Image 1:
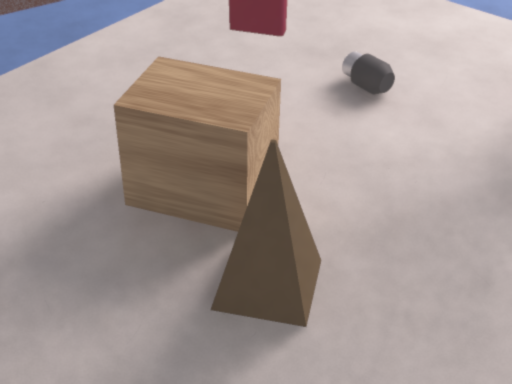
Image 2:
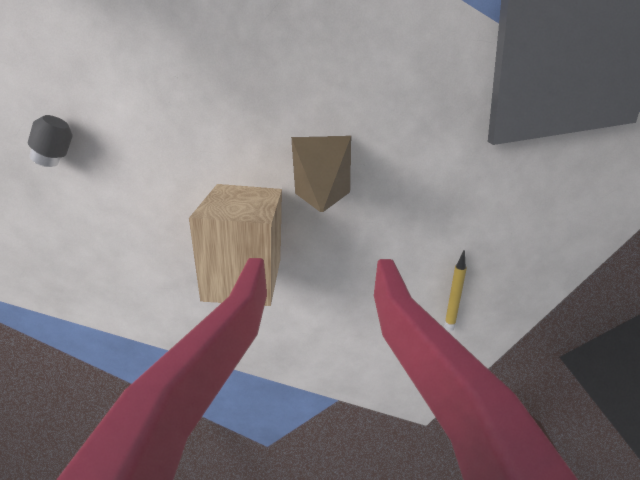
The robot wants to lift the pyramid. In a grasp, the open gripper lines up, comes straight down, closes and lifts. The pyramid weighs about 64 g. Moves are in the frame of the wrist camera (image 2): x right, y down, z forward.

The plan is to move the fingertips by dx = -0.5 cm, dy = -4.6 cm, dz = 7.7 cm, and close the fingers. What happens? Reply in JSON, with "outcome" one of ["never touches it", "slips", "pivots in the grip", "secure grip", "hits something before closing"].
{"outcome": "secure grip"}
